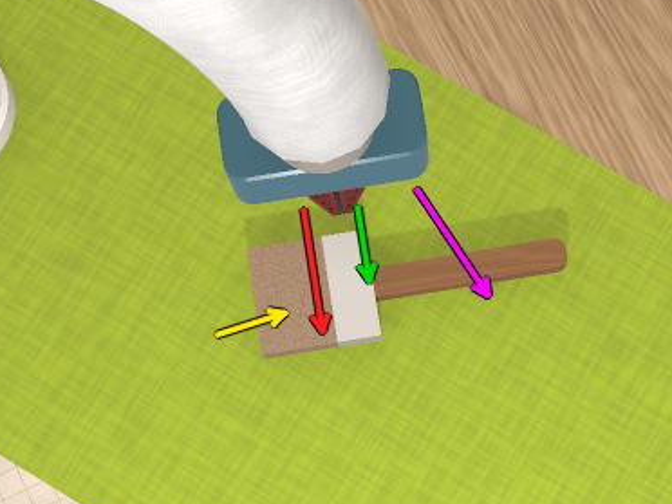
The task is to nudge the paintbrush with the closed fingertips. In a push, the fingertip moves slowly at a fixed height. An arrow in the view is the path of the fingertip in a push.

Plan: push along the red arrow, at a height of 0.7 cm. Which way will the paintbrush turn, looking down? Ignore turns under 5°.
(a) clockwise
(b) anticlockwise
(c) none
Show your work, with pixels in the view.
The push goes from (303, 209) to (322, 331).
In the view, it goes mostly down.
The center of mass is at (368, 285).
The push's line passes left of the center of mass.
Pushing down, left of the center of mass, turns it counterclockwise.
Answer: b
